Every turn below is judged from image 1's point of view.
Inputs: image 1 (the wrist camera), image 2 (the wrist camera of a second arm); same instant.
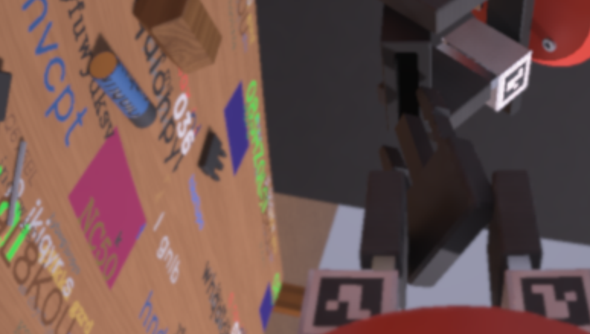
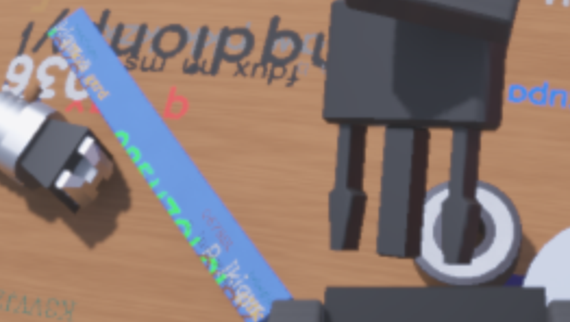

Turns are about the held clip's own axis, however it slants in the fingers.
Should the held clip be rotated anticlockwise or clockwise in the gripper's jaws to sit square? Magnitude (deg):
anticlockwise, 30 deg
